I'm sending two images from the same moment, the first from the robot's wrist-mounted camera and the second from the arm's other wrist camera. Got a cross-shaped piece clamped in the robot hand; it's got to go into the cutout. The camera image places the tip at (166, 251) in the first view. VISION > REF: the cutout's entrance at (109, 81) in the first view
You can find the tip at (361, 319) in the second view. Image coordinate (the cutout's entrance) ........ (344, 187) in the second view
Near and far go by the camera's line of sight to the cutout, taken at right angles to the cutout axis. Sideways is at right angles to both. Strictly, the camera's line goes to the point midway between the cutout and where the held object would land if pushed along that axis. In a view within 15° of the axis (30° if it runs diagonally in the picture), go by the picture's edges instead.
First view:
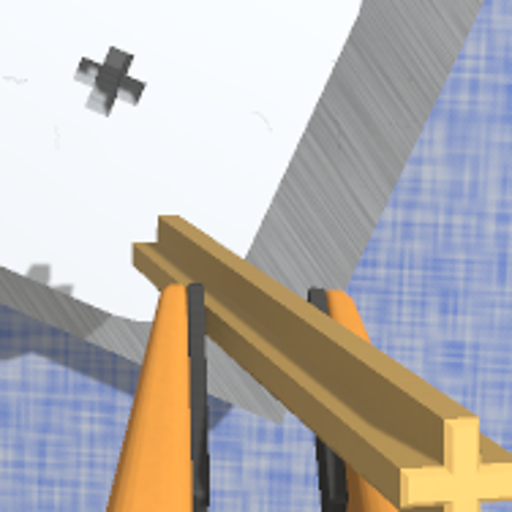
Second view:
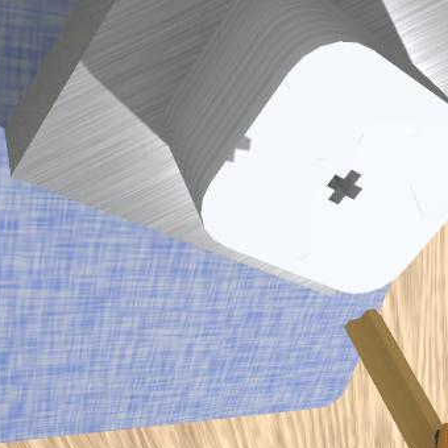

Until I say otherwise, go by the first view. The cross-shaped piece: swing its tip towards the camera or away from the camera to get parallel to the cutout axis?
towards

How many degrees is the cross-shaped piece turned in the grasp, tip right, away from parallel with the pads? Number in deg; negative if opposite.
-13

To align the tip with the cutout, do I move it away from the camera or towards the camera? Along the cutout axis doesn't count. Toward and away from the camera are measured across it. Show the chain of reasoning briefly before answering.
The first view: tip at (166, 251), cutout at (109, 81)
The second view: tip at (361, 319), cutout at (344, 187)
Let g be the gap along the axis, d the offset away from the first view's camera, and s the offset to the right in the first view
s ≈ 9.7 mm
In the first view it looks 15.2 mm out along the axis: 0.28 g + 0.96 d - 0.09 s = 15.2
In the second view it looks 22.1 mm out along the axis: 0.66 g - 0.62 d + 0.42 s = 22.1
Solving: g = 33.8 mm, d = 6.9 mm
Final answer: towards

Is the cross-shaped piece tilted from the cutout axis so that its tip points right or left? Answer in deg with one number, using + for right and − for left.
-14

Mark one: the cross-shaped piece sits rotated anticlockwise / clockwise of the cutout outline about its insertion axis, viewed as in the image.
anticlockwise

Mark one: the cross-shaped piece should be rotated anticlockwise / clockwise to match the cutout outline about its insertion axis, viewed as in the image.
clockwise

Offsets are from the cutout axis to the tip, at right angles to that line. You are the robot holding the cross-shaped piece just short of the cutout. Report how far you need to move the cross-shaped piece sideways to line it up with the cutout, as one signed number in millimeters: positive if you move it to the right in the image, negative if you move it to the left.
-9.7 mm

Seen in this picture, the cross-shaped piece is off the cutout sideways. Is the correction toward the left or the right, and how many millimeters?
Toward the left, 9.7 mm
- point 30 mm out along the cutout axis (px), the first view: (88, 158)
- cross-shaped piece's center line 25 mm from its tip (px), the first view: (237, 307)
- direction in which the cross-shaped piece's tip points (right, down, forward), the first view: [-0.17, 0.03, 0.98]
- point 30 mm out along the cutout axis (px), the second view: (405, 271)
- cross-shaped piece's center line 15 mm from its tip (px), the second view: (399, 387)
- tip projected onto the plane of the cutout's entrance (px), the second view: (300, 218)
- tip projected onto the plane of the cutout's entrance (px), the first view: (176, 148)
